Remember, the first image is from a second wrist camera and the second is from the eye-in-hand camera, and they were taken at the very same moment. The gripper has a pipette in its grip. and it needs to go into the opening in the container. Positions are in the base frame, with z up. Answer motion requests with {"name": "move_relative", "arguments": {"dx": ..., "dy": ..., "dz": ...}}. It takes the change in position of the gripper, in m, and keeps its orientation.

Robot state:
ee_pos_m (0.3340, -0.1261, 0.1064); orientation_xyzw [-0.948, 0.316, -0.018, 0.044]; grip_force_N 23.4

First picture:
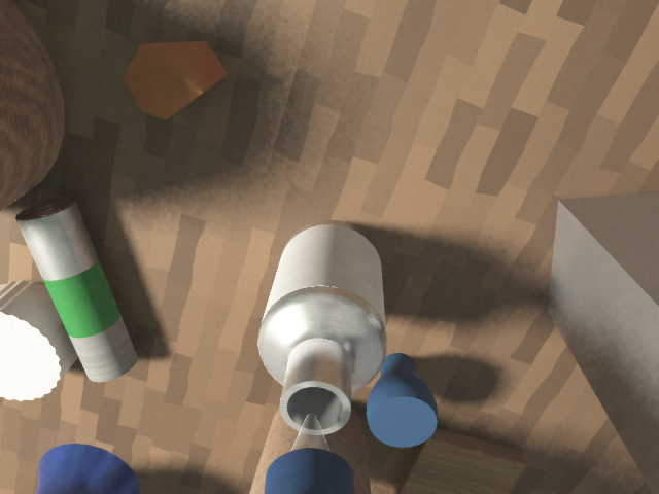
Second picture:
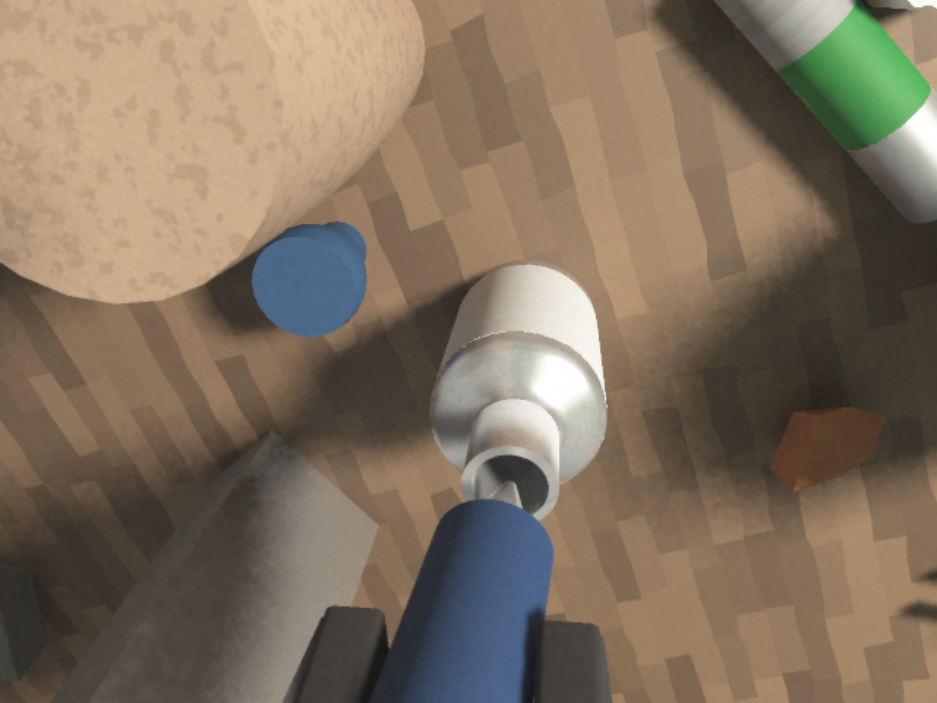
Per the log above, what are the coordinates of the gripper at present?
(0.3340, -0.1261, 0.1064)
